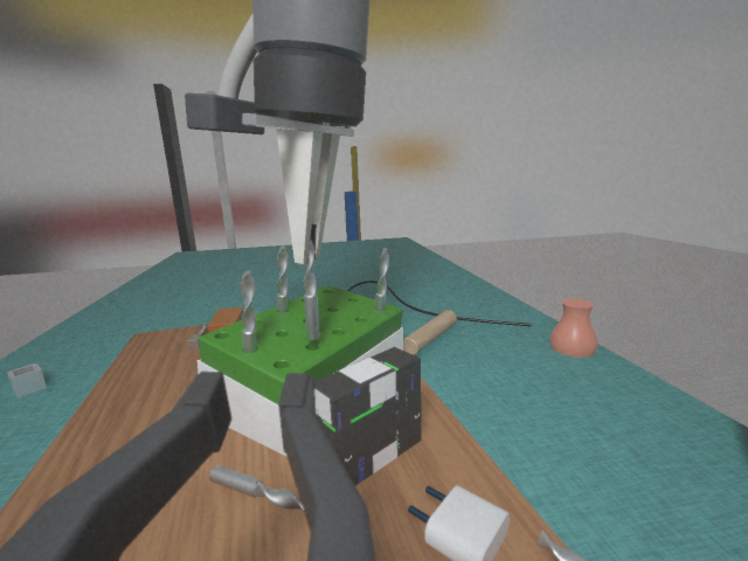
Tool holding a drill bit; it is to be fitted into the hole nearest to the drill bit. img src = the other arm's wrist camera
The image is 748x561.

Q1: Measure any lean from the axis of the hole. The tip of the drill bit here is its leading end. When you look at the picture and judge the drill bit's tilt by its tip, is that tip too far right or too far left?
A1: The tip is too far right.
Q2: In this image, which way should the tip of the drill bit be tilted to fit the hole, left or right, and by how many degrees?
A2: Left, 5 degrees
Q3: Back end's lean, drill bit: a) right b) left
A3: b
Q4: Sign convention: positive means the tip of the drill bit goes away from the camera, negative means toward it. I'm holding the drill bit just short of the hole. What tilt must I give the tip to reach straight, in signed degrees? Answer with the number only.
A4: 3
